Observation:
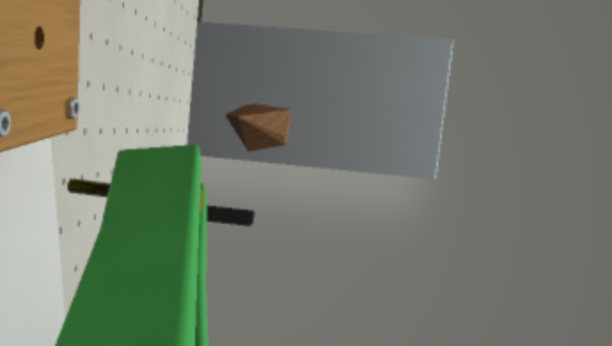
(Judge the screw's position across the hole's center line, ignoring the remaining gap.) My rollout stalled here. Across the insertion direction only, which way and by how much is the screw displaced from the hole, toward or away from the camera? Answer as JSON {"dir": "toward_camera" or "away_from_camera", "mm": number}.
{"dir": "away_from_camera", "mm": 3}
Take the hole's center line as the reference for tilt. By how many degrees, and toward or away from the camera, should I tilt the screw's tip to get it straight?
7 degrees, toward the camera.
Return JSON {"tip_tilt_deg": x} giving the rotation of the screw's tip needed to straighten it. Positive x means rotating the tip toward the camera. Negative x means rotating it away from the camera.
{"tip_tilt_deg": 7}
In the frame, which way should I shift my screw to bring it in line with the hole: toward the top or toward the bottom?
top
